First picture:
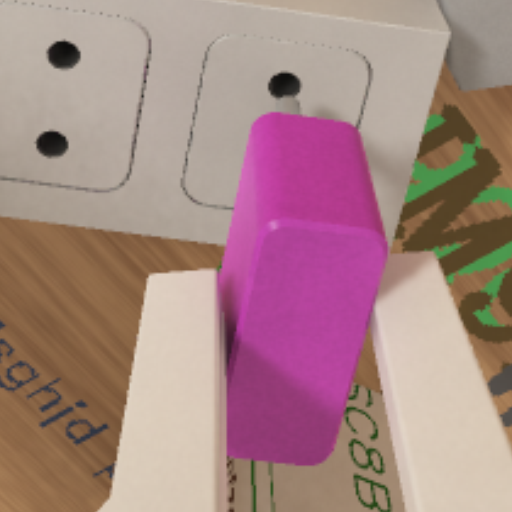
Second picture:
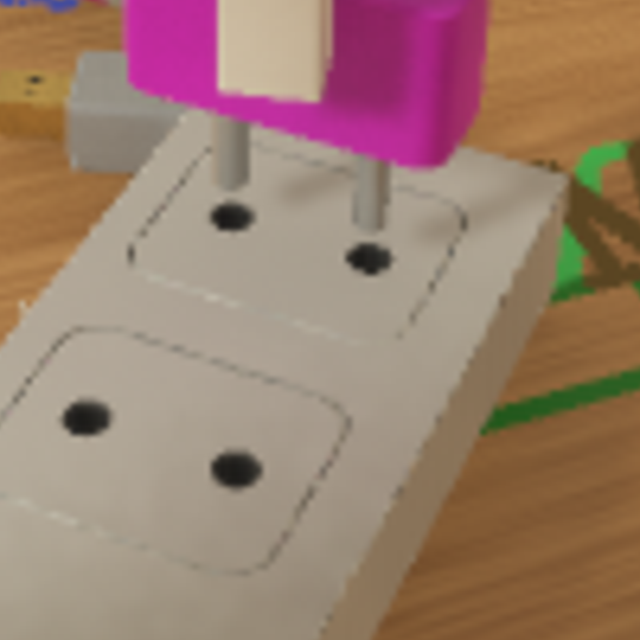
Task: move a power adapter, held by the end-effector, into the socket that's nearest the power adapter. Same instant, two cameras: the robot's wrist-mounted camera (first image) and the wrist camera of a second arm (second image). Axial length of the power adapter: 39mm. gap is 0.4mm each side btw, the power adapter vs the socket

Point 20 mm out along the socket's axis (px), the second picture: [303, 112]
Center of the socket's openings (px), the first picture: [274, 130]
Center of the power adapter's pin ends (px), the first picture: [277, 150]
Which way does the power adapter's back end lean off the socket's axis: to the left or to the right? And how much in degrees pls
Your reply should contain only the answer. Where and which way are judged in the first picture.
0 deg
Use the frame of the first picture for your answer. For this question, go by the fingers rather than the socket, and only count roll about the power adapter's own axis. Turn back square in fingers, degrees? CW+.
-15°
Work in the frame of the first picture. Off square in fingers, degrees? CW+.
+15°
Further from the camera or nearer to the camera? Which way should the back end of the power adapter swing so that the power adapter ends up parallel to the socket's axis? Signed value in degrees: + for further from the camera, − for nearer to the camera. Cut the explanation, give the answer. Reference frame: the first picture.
0
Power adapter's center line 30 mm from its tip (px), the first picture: [291, 293]
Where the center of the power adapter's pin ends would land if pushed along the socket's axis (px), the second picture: [298, 237]
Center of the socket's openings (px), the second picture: [300, 237]
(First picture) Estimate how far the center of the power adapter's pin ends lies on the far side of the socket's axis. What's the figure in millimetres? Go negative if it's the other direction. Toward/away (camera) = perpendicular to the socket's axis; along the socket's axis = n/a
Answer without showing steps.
-0.2
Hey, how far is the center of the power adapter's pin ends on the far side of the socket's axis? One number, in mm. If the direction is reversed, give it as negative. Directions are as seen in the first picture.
-0.2
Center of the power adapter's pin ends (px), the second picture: [299, 203]
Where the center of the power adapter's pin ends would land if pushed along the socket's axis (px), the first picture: [275, 129]
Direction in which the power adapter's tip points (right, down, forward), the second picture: [-0.01, 0.75, 0.66]
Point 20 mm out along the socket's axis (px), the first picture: [283, 213]
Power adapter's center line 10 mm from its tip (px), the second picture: [301, 140]
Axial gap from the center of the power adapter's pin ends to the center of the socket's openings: 5.5 mm
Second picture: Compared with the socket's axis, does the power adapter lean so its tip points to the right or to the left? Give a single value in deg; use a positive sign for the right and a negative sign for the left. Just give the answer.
0
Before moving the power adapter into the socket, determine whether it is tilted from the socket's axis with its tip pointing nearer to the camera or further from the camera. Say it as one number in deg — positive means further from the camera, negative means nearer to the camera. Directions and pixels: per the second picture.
0
